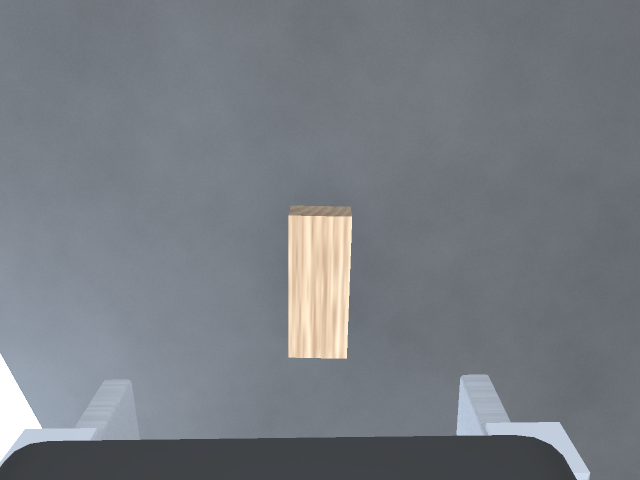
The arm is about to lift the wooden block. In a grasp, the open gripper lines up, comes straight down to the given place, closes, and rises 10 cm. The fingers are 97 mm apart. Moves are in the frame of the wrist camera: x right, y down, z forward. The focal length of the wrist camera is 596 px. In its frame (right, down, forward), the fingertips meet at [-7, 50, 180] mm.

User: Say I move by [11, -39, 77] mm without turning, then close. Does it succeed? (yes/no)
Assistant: yes

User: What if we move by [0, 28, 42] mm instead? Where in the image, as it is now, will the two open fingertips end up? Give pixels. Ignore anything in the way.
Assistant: [170, 452] and [430, 449]

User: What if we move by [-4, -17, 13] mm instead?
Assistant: [137, 343] and [435, 339]

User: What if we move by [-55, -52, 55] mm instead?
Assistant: [41, 236] and [286, 232]

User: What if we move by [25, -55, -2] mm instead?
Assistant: [218, 227] and [542, 222]
